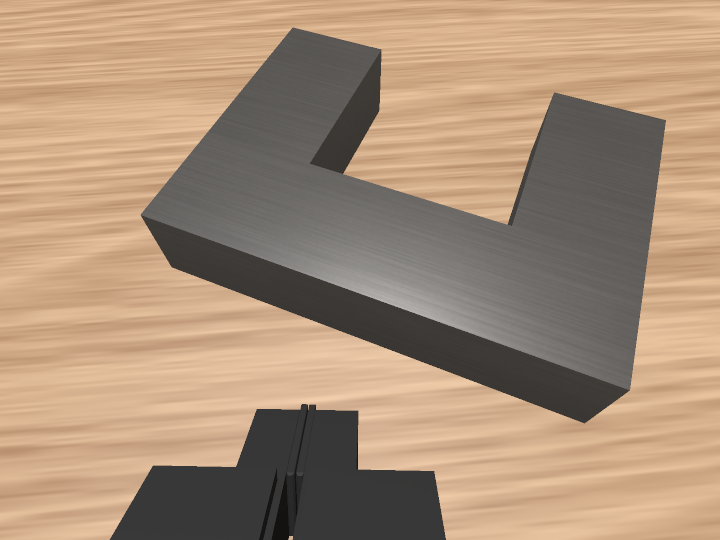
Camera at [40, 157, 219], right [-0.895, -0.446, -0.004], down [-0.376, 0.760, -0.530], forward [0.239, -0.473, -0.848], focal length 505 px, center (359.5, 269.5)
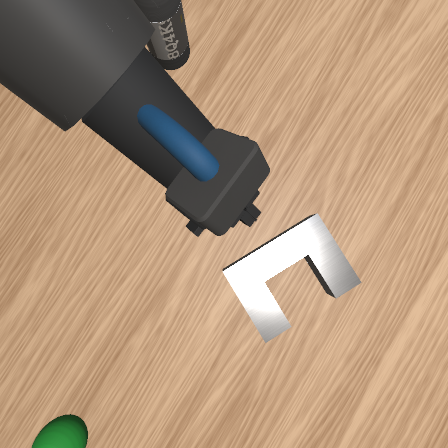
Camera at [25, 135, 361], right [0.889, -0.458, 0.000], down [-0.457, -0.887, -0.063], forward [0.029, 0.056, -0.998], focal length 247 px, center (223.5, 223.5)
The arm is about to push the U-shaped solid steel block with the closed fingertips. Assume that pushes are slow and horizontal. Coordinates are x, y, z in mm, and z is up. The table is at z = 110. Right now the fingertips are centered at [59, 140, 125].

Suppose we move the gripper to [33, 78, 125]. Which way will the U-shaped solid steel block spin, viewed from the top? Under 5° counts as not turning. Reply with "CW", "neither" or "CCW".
CCW
